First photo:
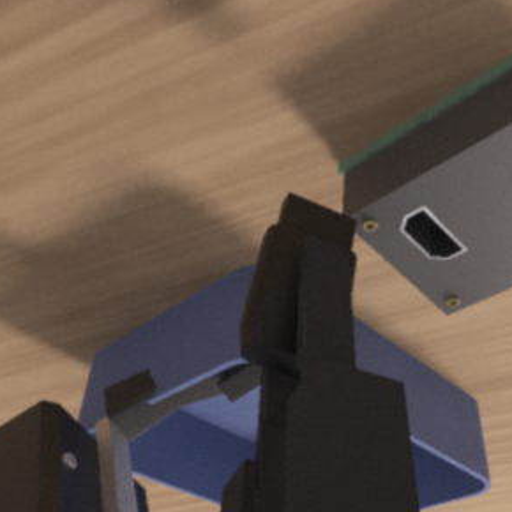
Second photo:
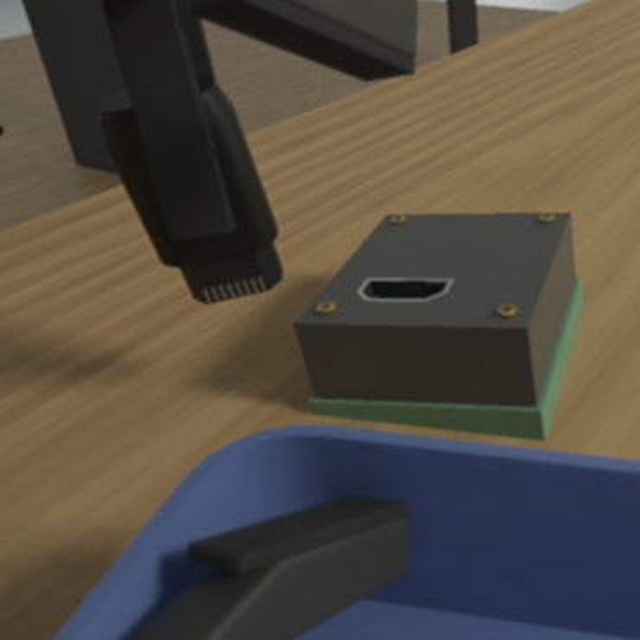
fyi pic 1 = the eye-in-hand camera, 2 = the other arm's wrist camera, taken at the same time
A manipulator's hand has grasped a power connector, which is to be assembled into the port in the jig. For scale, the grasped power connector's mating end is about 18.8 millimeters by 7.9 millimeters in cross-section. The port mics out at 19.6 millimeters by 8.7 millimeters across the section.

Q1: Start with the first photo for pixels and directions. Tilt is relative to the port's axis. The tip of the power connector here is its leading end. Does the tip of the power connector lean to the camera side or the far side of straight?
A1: It leans to the camera side, by 5°.
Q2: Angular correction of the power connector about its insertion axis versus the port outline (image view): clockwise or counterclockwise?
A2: clockwise
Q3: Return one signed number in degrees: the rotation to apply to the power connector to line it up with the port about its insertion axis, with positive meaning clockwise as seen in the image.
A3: 24
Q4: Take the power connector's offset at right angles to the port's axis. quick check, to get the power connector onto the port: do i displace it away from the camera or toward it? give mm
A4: away from the camera, 16.2 mm
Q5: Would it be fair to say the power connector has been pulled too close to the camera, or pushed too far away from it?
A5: pulled
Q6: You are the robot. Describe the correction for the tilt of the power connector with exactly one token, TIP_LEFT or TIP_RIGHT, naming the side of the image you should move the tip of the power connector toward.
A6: TIP_LEFT
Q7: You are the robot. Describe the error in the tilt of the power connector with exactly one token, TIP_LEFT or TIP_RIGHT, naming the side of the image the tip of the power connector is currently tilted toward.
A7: TIP_RIGHT
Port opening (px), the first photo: (430, 236)
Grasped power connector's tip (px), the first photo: (317, 213)
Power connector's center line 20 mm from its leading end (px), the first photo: (304, 276)
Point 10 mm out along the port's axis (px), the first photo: (432, 263)
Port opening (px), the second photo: (403, 289)
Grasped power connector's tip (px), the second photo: (239, 288)
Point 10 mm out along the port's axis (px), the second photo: (395, 249)
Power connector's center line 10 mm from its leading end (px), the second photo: (222, 249)
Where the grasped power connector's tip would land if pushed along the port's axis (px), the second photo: (249, 319)
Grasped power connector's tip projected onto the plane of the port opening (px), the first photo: (319, 193)
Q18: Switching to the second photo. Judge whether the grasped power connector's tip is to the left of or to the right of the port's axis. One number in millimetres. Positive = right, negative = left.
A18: -33.8
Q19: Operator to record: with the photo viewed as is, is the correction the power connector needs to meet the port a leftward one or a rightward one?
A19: Rightward
